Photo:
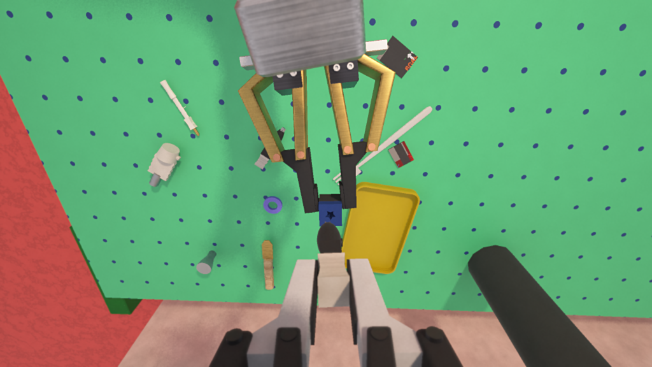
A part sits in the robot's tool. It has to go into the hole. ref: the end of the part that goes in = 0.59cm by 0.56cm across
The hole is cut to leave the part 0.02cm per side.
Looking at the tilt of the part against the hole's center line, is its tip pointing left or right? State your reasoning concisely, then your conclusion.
Tip at (327, 224)
50 mm back along its center line: (331, 269)
If it were straight, that would be at (328, 269)
The difference has a component of 3.3 px right
At about 2.27 px/mm, that's 3.3 / 2.27 = 1.5 mm
Its back end leans asin(1.5 / 50) = 2° that way, so its tip points left
So: left

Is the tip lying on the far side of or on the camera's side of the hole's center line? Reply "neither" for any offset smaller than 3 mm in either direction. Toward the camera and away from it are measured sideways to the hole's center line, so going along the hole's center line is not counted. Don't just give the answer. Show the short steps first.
Tip at (327, 224), hole at (330, 215)
Gap along the axis ≈ 9.8 mm
Pushed straight in, it lands at (327, 218)
Its miss has a component of 3.5 px away from the camera
Scale that way ≈ 1.44 px/mm
Offset = 3.5 / 1.44 = 2.4 mm
So: neither

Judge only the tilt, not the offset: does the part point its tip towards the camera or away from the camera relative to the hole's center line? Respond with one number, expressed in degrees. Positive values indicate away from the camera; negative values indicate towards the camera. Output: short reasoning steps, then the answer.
If it were straight, the part would be seen about 23° from end-on
It's seen about 23° from end-on
Its back end leans 23 - 23 = 0°
So: 0

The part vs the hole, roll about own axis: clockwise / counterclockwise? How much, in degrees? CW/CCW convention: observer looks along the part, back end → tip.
Can't tell exactly from this view: somewhere between 6 degrees clockwise and 21 degrees counterclockwise. A closer look or another angle would help.

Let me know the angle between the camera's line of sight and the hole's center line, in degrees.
21

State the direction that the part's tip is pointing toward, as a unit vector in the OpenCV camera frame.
[-0.03, -0.25, 0.97]
